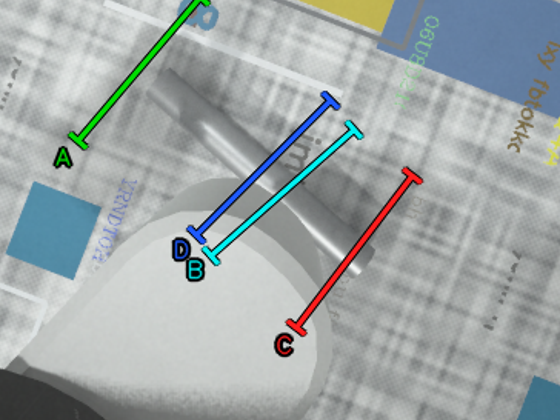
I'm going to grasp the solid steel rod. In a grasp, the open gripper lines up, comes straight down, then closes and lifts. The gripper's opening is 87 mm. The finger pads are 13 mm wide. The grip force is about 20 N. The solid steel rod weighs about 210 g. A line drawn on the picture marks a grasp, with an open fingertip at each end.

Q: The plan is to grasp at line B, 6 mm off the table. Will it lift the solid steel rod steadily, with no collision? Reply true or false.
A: true
